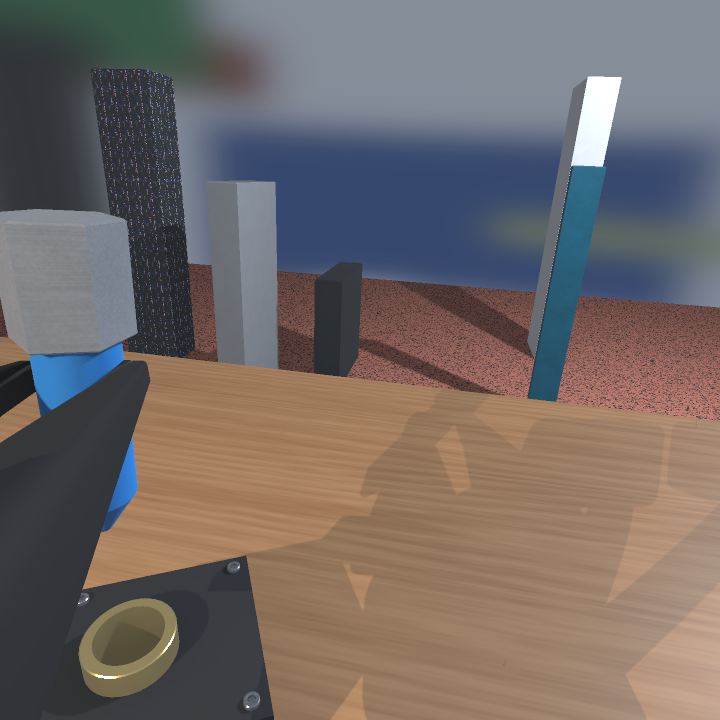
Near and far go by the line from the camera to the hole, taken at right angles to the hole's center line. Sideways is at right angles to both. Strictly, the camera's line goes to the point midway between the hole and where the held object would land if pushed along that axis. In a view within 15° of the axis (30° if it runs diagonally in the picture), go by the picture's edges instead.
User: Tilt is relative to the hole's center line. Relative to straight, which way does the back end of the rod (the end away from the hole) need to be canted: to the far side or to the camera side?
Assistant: Far side
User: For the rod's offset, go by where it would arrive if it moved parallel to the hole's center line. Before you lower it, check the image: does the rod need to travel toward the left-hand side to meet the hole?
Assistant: No
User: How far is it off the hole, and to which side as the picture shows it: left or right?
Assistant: 1.6 mm to the left
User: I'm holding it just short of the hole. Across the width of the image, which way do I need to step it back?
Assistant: To the right.
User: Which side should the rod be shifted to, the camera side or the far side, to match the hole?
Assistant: The camera side, 1.0 mm.
